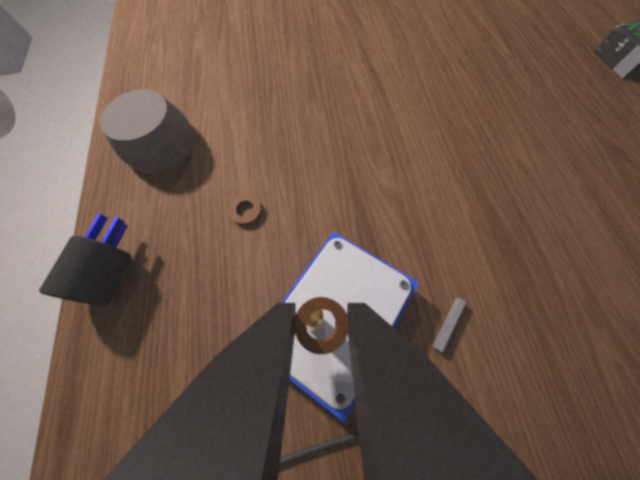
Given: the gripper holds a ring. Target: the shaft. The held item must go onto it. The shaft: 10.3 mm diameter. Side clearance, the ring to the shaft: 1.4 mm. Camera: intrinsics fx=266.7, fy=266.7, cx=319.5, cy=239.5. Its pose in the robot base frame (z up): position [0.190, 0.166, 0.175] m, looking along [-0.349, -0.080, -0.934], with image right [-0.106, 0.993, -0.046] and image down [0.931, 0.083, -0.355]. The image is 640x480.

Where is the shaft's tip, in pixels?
x=312, y=314
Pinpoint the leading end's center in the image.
x=320, y=323
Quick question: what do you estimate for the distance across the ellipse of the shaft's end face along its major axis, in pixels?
14
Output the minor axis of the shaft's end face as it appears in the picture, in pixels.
14
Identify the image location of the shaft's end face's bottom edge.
x=312, y=321
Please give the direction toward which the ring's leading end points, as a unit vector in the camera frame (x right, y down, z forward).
[-0.13, 0.15, 0.98]
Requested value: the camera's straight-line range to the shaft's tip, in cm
12.7 cm
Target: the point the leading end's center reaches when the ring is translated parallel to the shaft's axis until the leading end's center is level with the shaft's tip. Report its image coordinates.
x=320, y=324
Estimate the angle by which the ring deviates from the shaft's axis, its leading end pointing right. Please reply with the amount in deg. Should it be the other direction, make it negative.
-7
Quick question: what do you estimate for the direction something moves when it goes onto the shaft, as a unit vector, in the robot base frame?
[0.07, -0.03, -1.00]
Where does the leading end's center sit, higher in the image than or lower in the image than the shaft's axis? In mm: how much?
4.4 mm lower
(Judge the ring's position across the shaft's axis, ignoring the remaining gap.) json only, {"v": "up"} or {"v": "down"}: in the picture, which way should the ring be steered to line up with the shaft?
{"v": "up"}
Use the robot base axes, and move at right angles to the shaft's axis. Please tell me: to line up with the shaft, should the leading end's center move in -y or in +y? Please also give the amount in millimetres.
4.2 mm -y
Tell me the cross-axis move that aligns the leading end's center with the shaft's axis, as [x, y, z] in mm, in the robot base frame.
[-4.0, -4.2, -0.1]
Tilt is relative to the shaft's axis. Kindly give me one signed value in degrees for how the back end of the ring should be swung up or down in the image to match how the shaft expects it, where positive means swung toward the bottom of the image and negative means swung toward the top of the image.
-16°
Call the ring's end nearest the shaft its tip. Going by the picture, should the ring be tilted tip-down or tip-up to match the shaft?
tip-down
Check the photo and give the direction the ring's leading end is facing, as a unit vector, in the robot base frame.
[-0.19, -0.19, -0.96]
